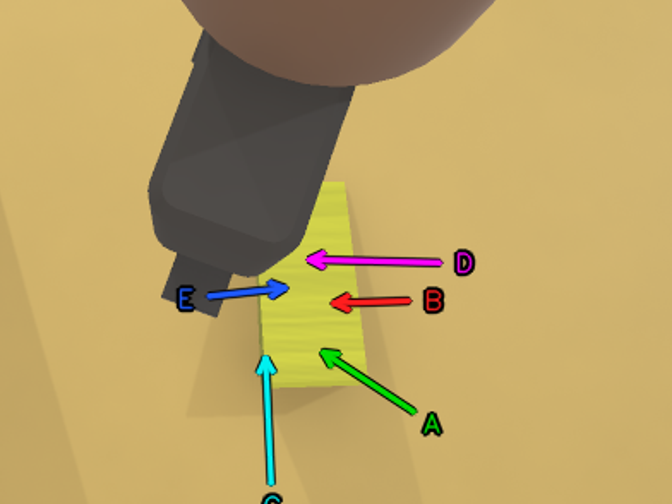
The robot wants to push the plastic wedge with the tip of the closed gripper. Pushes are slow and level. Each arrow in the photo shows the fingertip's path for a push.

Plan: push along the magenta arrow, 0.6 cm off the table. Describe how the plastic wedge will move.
It slides, and turns counterclockwise by about 30° (seen from above).

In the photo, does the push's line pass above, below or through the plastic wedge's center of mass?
Above it

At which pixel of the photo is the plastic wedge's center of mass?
[307, 307]

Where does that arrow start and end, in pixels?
From [439, 262] to [309, 259]
